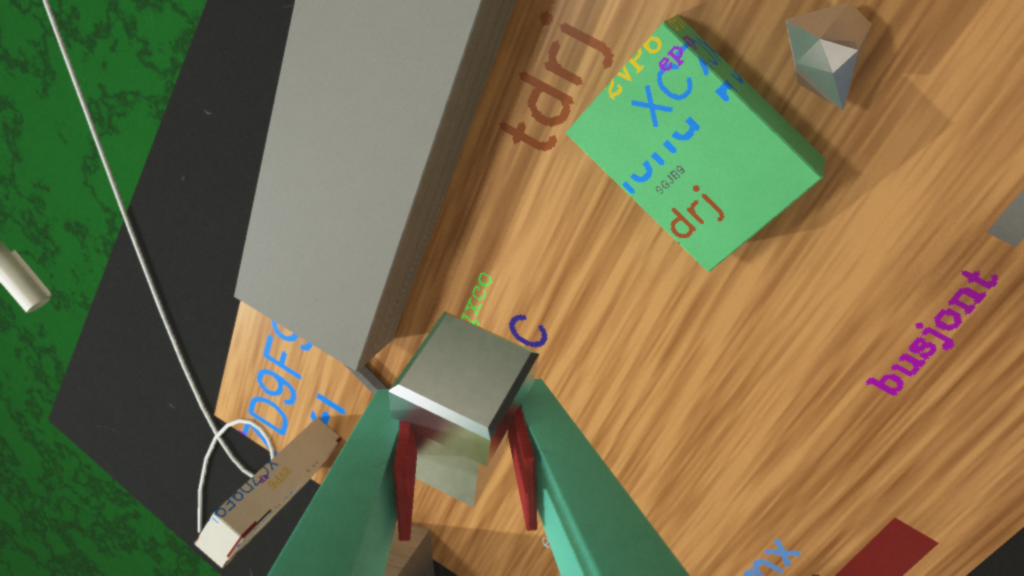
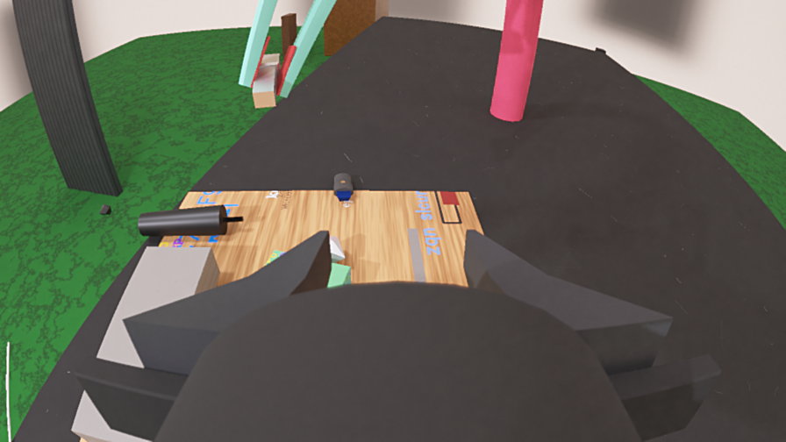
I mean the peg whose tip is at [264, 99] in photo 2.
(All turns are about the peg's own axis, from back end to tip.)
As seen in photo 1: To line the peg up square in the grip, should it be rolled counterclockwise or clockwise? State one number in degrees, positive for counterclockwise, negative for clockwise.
31
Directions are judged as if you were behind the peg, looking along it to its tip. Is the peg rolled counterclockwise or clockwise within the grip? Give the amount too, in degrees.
clockwise, 31°
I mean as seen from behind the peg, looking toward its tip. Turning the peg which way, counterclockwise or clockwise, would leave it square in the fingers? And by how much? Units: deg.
counterclockwise, 31°
